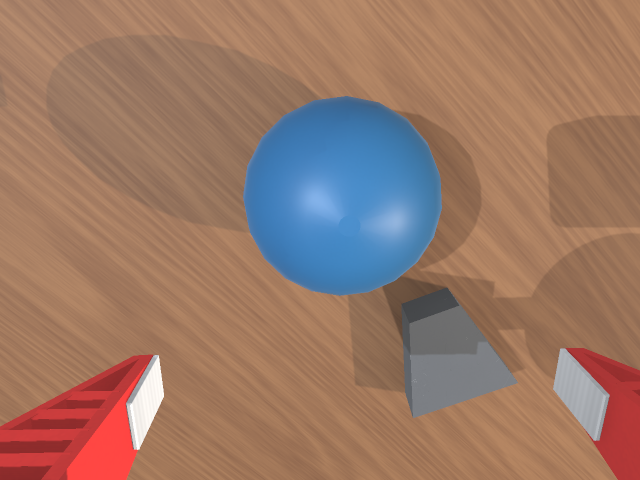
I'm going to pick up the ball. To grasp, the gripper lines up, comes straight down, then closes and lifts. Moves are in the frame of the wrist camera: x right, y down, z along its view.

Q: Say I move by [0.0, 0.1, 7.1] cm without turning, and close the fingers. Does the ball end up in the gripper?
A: No.

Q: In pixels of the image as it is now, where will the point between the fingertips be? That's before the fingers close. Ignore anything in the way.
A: [344, 320]
